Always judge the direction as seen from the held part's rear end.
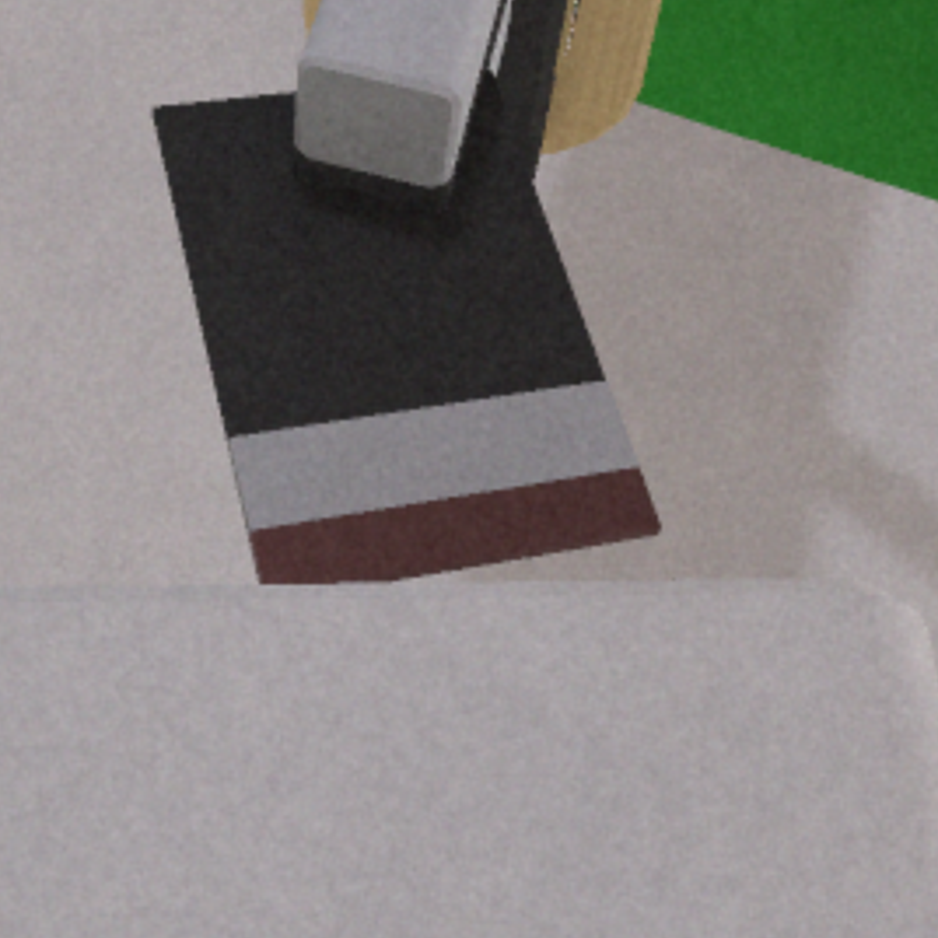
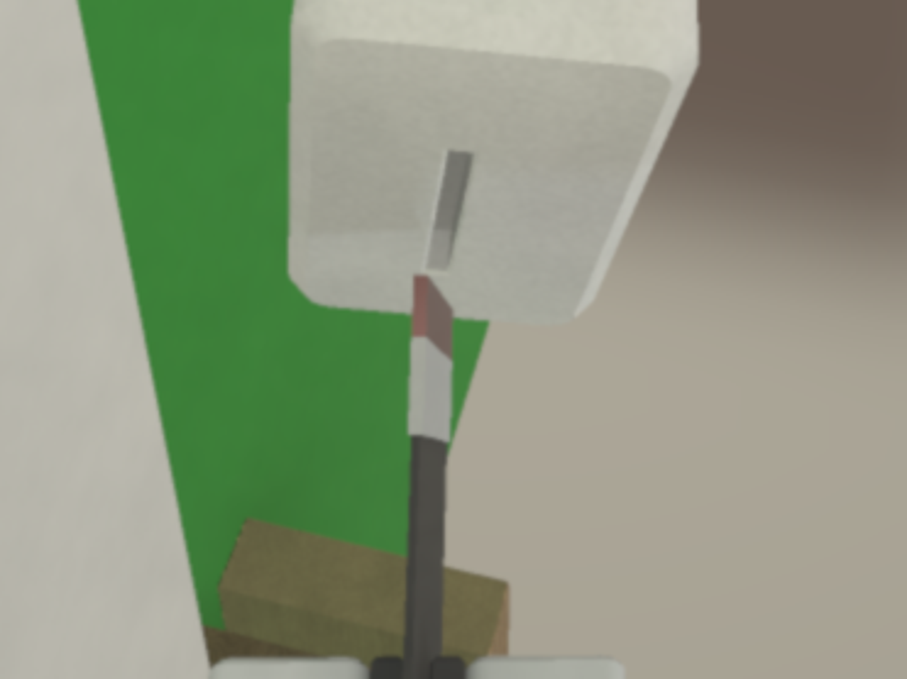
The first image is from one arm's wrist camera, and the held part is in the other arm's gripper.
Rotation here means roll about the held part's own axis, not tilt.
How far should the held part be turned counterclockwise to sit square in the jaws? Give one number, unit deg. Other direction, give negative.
-5
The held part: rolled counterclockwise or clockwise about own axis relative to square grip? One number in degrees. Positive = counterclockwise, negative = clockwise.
5
